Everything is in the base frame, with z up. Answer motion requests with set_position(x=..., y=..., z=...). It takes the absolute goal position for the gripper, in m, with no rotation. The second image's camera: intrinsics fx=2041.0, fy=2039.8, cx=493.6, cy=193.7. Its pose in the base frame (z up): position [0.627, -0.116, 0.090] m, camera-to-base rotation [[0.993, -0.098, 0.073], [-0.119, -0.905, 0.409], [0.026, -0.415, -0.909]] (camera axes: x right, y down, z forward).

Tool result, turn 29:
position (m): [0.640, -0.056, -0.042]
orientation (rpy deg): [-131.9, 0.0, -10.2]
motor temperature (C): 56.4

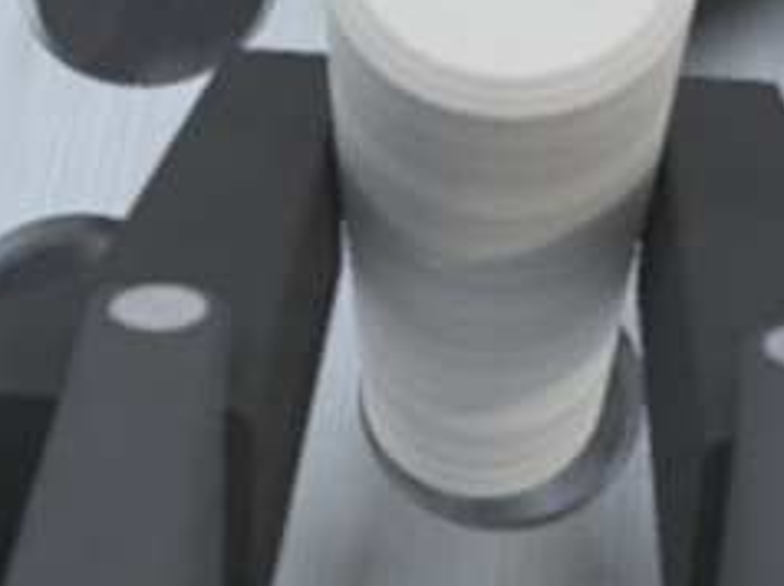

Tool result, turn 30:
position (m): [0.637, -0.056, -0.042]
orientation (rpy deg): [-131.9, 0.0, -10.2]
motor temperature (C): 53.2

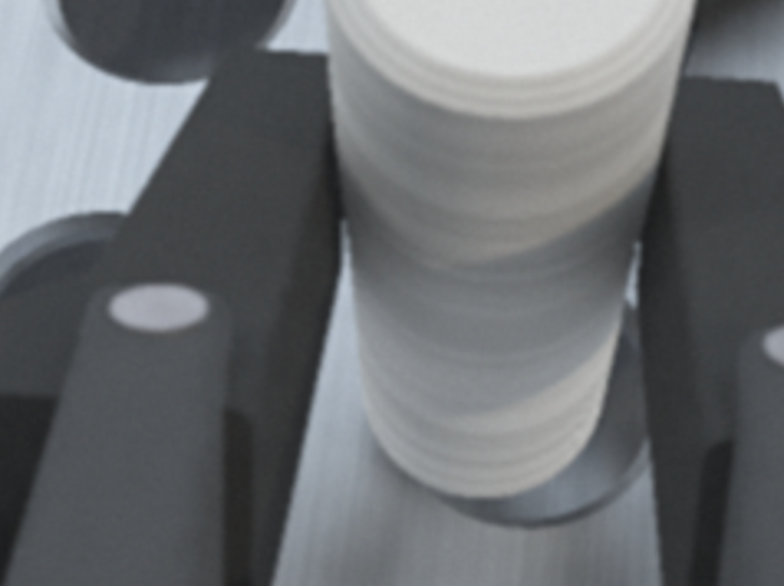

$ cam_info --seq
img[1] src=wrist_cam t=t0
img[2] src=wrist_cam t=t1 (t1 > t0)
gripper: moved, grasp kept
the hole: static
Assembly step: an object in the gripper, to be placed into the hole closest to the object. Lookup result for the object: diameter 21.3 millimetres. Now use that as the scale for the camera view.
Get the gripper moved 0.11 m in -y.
set_position(x=0.637, y=-0.166, z=-0.042)

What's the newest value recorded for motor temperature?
53.2 C

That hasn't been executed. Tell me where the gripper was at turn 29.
[0.640, -0.056, -0.042]
